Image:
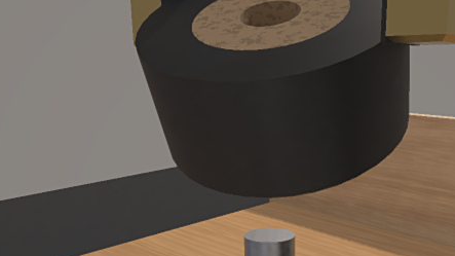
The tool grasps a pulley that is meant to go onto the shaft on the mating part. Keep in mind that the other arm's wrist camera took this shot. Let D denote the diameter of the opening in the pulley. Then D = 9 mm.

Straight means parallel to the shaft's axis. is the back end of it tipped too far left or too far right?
left
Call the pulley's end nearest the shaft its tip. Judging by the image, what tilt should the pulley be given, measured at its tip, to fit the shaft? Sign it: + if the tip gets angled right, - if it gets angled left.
-8.1°
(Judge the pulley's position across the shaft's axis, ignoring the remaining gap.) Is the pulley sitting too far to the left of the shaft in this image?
No
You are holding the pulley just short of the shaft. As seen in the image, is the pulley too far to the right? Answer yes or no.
Yes
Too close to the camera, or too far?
Too far.
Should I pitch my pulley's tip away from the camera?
No.
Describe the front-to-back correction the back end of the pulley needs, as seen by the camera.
Leaning away from the camera
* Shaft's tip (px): (269, 234)
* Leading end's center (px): (287, 124)
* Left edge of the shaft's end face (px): (243, 234)
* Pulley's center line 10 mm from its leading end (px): (279, 69)
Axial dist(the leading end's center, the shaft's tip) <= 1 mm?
No
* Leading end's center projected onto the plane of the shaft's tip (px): (287, 223)
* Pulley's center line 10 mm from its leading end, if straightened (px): (287, 62)
